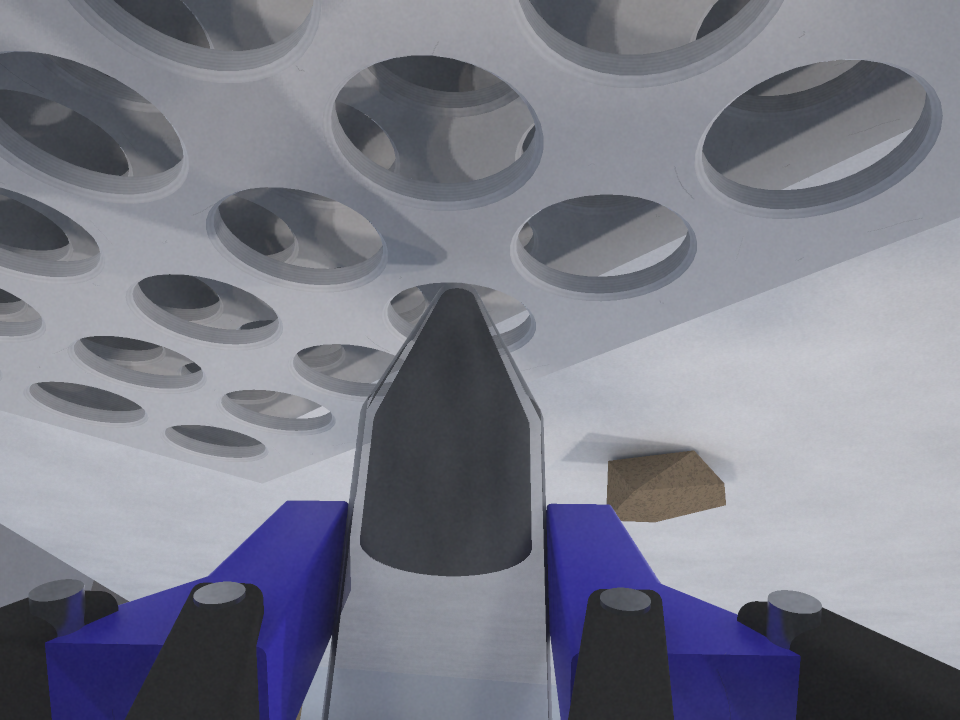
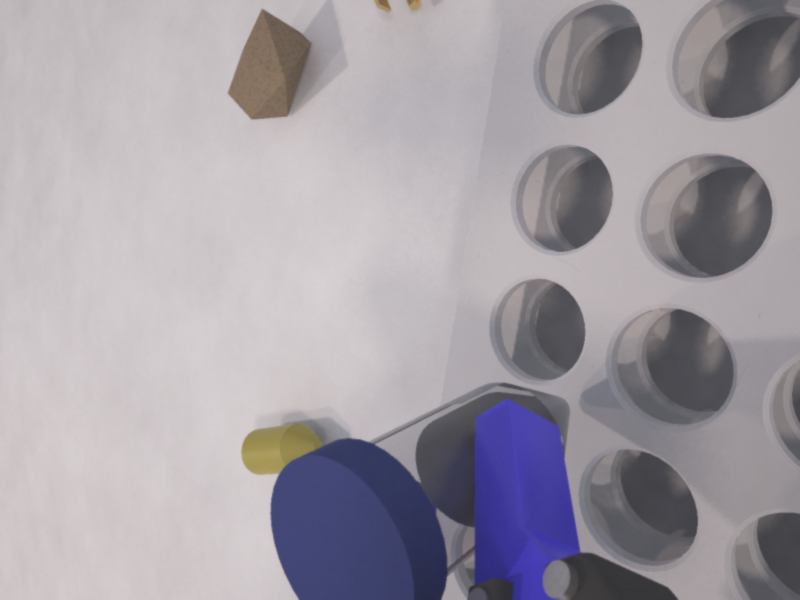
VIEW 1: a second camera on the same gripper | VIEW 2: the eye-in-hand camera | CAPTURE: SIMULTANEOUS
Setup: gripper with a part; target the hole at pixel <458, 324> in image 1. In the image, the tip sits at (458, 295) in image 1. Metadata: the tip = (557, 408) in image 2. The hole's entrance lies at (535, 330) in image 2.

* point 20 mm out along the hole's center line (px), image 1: (450, 420)
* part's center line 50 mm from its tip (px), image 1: (443, 601)
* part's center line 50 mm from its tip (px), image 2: (438, 486)
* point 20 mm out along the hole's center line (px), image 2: (493, 335)
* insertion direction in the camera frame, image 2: [0.68, -0.03, 0.74]
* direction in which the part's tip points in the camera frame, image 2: [0.64, -0.17, 0.75]
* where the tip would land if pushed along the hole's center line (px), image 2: (570, 404)
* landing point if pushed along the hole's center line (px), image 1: (461, 261)

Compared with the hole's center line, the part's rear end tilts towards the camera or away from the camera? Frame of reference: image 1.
towards

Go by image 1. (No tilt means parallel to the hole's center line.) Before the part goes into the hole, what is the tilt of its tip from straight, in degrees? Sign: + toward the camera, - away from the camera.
-8°

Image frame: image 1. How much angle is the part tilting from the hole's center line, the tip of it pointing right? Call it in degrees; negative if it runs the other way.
-2

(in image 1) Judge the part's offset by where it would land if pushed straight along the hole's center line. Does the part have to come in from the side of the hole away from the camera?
No

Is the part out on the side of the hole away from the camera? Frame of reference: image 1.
No
